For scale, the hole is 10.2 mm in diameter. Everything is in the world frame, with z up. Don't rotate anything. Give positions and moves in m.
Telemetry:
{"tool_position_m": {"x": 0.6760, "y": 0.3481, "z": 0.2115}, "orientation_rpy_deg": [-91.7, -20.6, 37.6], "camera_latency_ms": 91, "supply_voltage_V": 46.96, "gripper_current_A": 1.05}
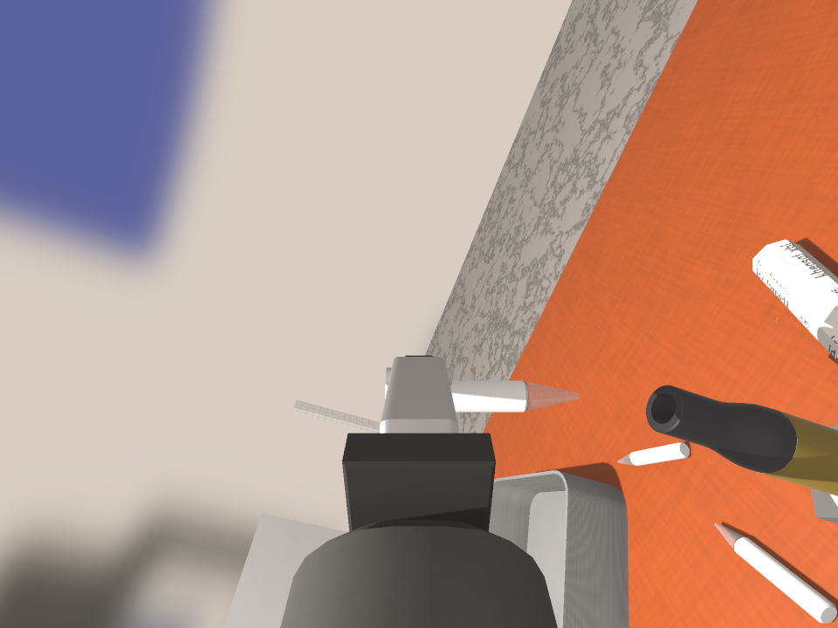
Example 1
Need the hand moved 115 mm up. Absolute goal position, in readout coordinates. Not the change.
{"x": 0.6760, "y": 0.3481, "z": 0.3265}

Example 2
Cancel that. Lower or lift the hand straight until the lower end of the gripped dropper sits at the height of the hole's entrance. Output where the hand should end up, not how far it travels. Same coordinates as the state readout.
{"x": 0.6760, "y": 0.3481, "z": 0.1853}
